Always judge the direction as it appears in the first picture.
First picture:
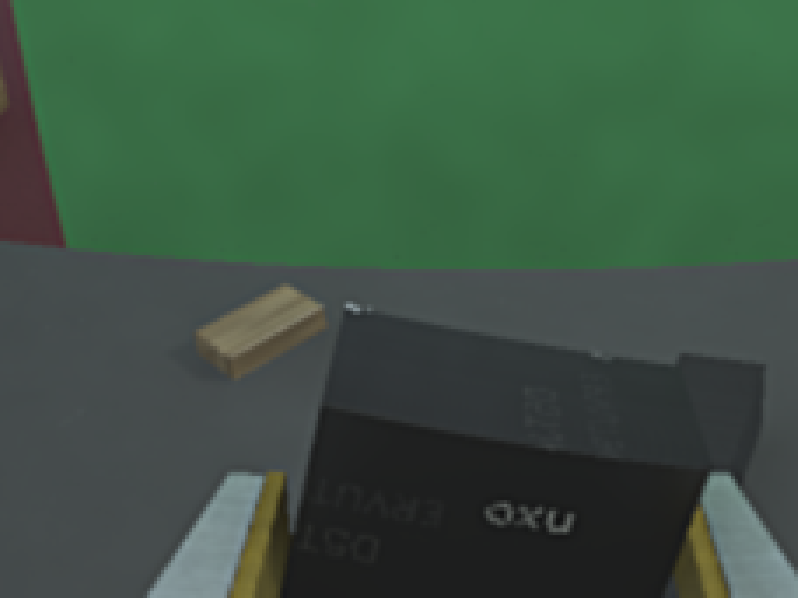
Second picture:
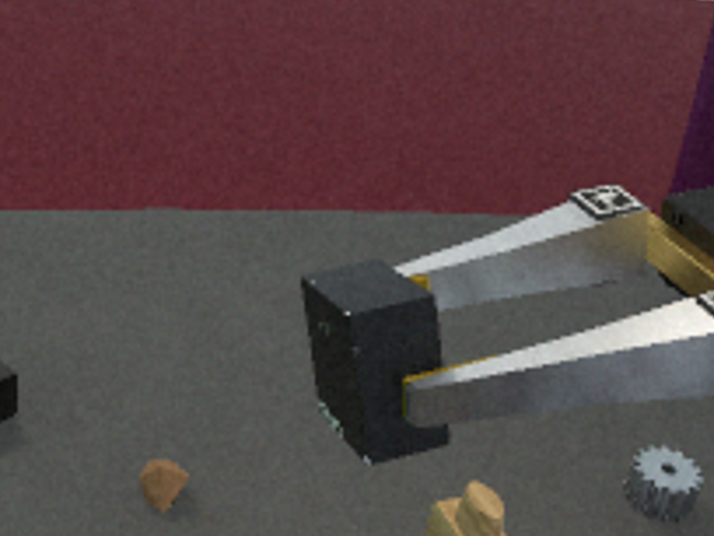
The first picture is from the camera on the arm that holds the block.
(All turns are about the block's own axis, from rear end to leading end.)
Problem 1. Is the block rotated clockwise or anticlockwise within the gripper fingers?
Clockwise
